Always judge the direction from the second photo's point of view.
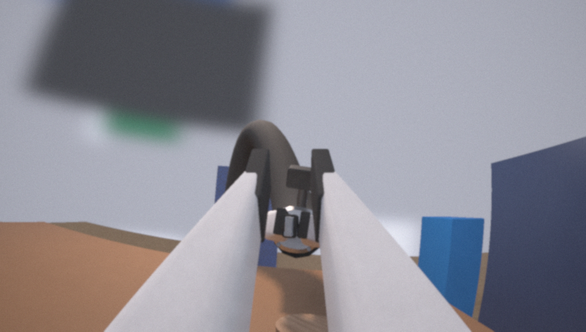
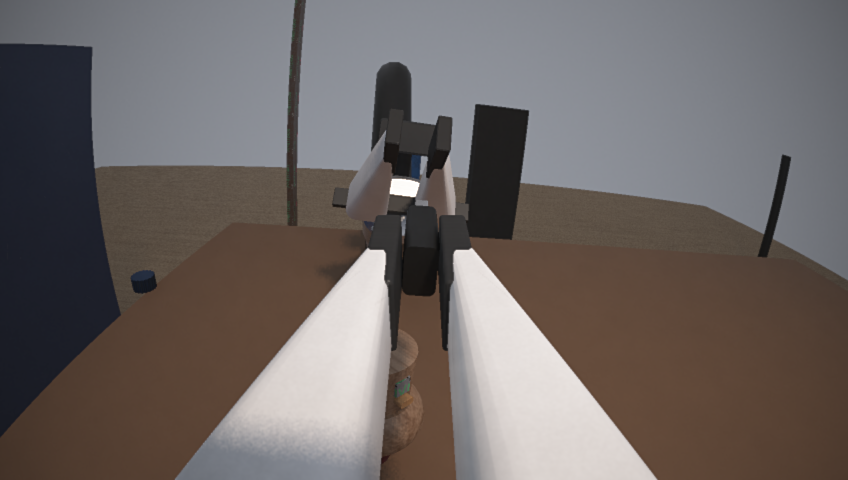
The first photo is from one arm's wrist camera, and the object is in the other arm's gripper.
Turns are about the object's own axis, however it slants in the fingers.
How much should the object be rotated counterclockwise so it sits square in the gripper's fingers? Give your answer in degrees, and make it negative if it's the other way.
+5
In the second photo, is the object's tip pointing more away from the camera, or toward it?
Away
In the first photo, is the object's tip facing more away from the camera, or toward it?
Toward
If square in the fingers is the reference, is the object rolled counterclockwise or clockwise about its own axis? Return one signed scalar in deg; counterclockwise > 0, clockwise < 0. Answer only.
-5
